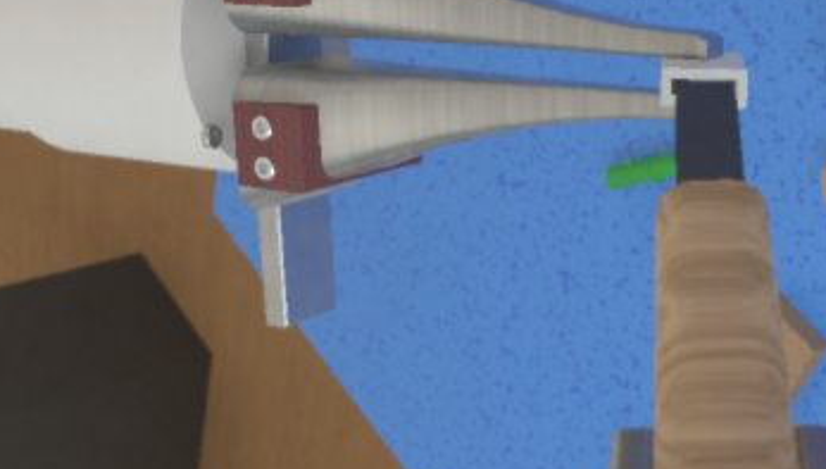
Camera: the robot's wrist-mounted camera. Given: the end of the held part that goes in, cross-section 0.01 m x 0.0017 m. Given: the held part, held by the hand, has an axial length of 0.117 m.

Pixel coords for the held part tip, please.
[704, 82]
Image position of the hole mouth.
[704, 88]
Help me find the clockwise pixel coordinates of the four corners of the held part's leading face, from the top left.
[683, 80], [726, 79], [726, 84], [683, 84]
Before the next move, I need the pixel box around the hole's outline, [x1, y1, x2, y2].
[671, 78, 737, 97]
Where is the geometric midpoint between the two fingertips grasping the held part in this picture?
[722, 450]
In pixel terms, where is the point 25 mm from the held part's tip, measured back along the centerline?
[708, 153]
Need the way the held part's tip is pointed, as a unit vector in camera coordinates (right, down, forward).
[0.02, -0.63, 0.78]
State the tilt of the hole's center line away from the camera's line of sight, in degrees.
7
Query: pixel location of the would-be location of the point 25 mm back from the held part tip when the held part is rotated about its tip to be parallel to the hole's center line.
[707, 102]
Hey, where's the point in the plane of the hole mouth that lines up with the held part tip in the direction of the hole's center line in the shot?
[703, 76]
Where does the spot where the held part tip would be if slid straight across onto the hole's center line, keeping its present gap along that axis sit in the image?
[704, 93]
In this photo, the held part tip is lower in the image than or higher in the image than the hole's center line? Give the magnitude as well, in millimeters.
1.9 mm higher
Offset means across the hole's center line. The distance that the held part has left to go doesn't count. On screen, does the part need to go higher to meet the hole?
No
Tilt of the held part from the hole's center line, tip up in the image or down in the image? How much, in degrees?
18 deg up
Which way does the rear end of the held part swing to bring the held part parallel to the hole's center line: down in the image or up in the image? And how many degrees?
18 deg up
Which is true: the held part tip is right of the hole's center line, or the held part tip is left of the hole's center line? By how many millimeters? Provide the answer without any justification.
0.1 mm left
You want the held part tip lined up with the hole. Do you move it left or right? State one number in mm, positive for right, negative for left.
0.1
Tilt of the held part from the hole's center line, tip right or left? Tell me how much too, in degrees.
1 deg left
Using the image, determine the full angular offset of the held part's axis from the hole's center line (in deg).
18
